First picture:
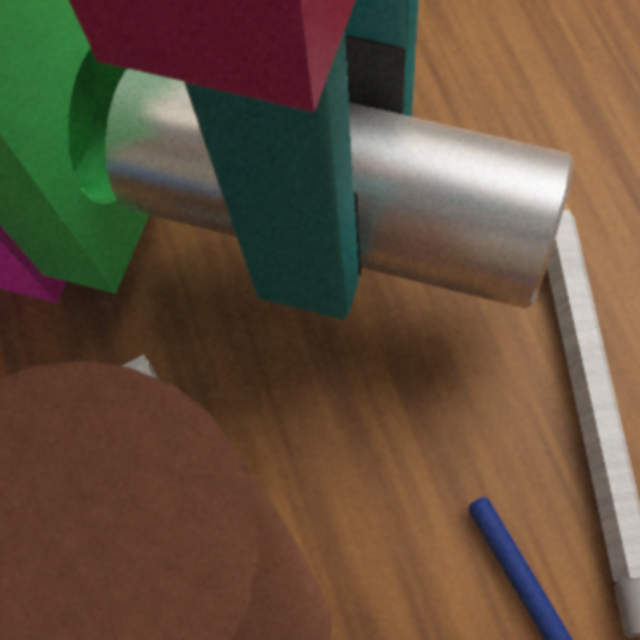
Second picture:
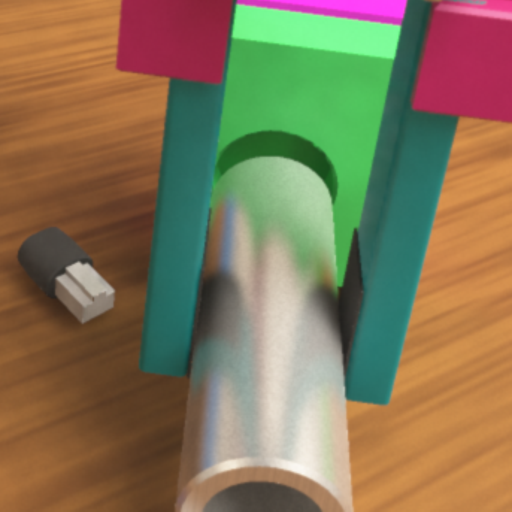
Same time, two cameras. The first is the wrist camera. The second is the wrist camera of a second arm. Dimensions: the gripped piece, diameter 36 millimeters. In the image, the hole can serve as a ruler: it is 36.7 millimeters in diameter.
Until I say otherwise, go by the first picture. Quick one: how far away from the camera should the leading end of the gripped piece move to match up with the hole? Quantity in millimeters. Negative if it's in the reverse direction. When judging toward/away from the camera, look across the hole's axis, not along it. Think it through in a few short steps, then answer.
The first picture: tip at [143, 136], hole at [112, 121]
The second picture: tip at [271, 207], hole at [272, 185]
Let g be the gap along the axis, d the offset away from the first picture's camera, and s the offset downward in the first picture
s ≈ 1.6 mm
In the first picture it looks 7.2 mm out along the axis: 0.89 g + 0.46 d = 7.2
In the second picture it looks -0.4 mm across the axis (right is positive): 0.45 d - 0.89 s = -0.4
Solving: g = 6.9 mm, d = 2.3 mm
=> -2.3
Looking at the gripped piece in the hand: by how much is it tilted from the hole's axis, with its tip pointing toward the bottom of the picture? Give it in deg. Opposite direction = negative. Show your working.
Tip at [143, 136]
50 mm back along its center line: [340, 183]
If it were straight, that would be at [340, 183]
The difference has a component of 0.0 px toward the top of the picture
At about 4.37 px/mm, that's 0.0 / 4.37 = 0.0 mm
Its back end leans asin(0.0 / 50) = 0° that way
=> 0
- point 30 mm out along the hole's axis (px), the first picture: [230, 150]
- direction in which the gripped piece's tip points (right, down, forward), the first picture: [-0.96, -0.26, 0.08]
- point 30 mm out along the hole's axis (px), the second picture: [271, 252]
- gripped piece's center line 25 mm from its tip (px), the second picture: [269, 265]
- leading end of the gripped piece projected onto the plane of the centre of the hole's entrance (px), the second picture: [271, 192]
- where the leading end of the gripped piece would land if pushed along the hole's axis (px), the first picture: [116, 130]
